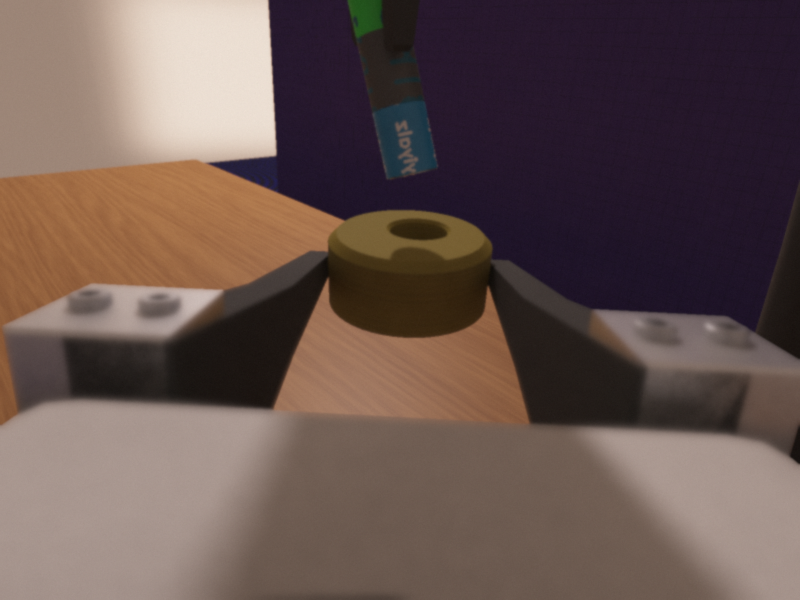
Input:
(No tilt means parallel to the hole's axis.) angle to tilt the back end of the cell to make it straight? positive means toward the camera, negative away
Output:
+14°
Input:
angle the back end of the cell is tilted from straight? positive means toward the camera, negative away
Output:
-14°
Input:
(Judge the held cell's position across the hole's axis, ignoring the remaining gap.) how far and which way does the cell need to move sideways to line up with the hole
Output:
3 mm right
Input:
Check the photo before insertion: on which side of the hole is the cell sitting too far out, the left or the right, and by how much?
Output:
The left, 3 mm
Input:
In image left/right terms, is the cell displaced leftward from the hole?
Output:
Yes
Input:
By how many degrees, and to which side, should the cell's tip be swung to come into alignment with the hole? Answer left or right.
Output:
15 degrees, left
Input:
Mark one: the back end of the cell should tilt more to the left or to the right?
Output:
right
